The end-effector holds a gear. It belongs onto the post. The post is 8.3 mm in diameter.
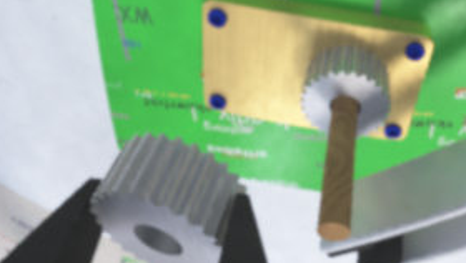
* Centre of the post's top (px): (333, 232)
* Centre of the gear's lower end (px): (184, 182)
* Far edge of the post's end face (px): (329, 240)
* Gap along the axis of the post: 8.8 mm
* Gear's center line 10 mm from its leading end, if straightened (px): (169, 221)
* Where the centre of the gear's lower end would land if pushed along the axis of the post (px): (195, 151)

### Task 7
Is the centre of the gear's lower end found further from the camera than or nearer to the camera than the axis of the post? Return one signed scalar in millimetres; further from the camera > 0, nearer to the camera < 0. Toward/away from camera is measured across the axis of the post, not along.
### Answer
-17.8

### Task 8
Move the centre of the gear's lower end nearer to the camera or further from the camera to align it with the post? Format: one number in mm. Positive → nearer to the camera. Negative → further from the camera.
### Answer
-17.8

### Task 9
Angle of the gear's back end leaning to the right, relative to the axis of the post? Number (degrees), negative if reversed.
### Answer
-4

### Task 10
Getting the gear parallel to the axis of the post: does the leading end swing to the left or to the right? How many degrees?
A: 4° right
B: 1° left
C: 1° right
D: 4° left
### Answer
D
